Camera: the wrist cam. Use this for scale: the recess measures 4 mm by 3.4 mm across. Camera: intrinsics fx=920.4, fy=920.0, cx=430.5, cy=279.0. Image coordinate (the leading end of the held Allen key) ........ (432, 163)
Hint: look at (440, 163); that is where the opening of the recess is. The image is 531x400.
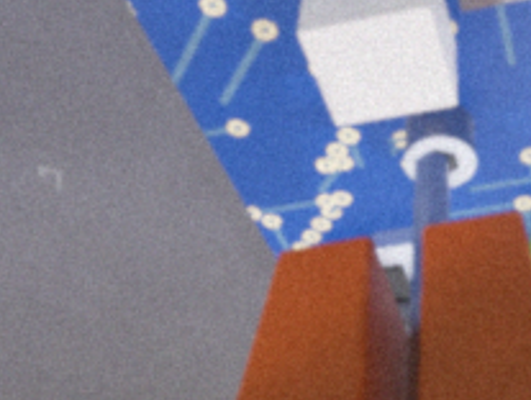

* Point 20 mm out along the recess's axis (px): (441, 339)
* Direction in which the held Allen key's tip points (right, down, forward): [0.01, -0.68, 0.73]
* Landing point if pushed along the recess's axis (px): (432, 139)
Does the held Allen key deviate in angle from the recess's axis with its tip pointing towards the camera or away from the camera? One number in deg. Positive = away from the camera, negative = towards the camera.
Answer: 9
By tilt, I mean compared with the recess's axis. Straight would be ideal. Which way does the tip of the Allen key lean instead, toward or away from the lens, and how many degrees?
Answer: Away from the lens, 9°
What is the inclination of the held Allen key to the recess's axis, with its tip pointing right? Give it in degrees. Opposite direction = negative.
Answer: 0
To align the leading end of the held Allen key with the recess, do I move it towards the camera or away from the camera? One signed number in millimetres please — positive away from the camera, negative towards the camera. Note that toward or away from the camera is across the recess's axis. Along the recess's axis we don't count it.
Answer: 3.0
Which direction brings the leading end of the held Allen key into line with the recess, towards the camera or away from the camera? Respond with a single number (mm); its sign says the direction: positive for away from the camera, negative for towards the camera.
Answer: 3.0
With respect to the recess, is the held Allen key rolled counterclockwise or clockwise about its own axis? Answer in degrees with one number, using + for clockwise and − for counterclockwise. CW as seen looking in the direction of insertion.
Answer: 5
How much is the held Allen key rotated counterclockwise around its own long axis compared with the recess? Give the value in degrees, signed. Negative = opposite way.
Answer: -5
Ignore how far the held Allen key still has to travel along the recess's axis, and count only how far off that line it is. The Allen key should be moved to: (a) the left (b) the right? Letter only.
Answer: b
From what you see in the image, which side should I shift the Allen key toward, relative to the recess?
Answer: The right
